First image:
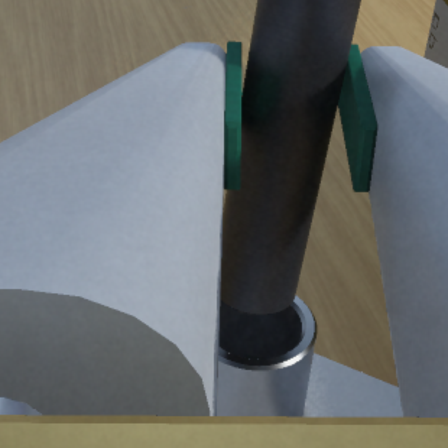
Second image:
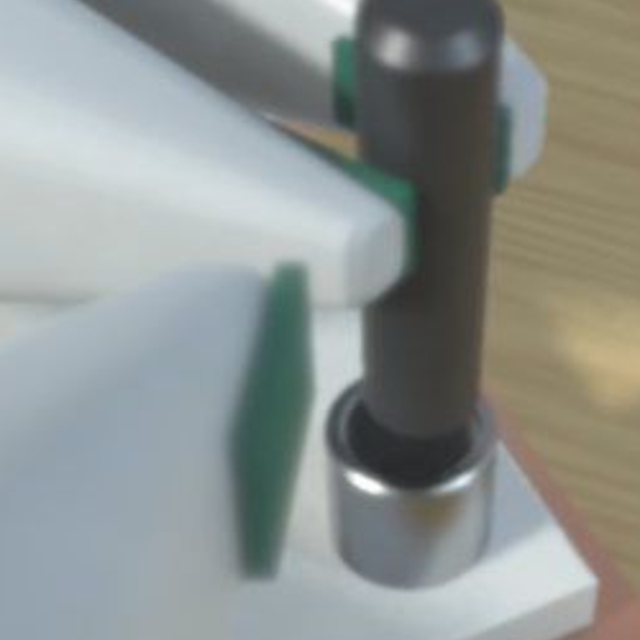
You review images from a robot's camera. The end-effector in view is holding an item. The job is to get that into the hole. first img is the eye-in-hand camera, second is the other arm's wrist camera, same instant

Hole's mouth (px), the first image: (254, 320)
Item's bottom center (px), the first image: (252, 295)
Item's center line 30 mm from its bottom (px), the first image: (293, 82)
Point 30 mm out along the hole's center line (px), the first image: (277, 120)
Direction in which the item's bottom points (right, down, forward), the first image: [-0.16, 0.87, 0.46]
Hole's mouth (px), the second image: (411, 426)
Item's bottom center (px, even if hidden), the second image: (421, 399)
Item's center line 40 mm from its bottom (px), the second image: (427, 79)
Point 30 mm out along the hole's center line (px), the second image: (412, 185)
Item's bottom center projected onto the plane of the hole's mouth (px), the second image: (420, 425)
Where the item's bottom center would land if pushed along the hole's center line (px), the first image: (249, 317)

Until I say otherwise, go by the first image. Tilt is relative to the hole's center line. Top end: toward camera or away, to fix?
toward

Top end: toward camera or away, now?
away

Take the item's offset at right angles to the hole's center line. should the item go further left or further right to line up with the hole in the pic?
further right

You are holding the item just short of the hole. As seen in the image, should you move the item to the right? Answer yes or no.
Yes

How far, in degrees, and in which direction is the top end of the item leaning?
4° to the right

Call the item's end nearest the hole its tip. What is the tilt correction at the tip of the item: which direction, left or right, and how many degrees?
Right, 4°

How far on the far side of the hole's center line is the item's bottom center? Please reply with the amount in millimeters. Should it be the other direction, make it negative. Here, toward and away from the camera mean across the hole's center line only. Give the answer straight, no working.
1

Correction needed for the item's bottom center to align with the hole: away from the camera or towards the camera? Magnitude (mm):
Towards, 1 mm

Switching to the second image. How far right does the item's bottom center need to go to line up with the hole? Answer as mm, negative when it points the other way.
-1

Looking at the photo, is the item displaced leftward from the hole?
No

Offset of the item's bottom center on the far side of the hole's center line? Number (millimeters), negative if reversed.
0
